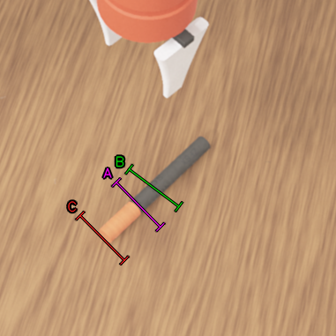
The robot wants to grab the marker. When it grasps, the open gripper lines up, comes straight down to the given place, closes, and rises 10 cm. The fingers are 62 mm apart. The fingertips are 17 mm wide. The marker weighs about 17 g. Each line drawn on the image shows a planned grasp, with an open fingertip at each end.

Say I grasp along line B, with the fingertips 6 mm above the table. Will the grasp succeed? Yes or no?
Yes
